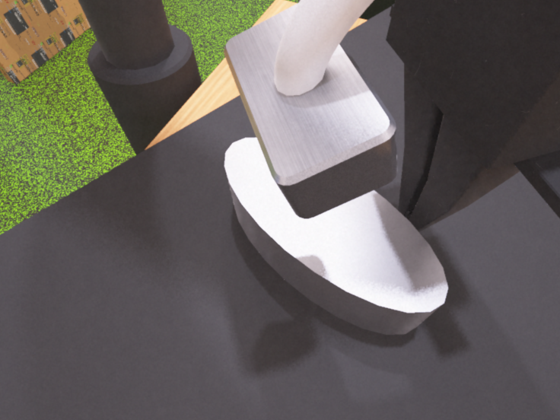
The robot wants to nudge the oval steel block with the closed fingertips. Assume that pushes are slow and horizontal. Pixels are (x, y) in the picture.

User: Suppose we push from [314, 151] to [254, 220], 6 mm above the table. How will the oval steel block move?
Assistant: It slides, and turns counterclockwise by about 35° (seen from above).
